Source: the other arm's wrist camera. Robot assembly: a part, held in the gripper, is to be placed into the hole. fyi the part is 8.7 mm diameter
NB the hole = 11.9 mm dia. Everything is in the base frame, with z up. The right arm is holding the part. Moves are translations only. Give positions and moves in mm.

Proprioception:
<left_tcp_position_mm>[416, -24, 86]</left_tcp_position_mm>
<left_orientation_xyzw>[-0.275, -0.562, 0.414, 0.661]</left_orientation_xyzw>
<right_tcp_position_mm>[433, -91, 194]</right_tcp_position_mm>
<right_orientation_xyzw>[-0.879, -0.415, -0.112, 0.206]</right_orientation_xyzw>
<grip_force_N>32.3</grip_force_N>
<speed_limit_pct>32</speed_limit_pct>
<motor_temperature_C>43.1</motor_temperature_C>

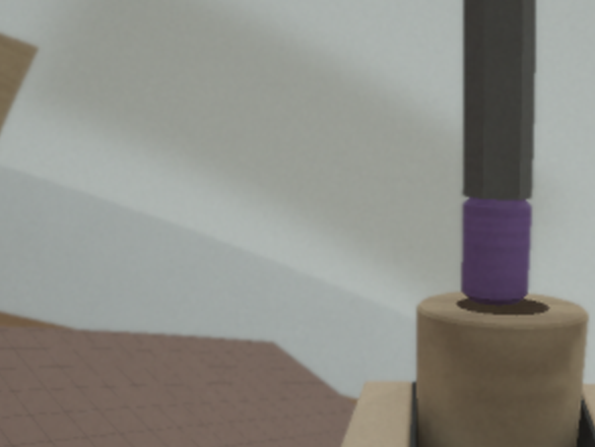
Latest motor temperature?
43.1 C
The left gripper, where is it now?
[416, -24, 86]
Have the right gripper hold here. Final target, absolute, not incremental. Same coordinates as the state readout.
[433, -91, 194]
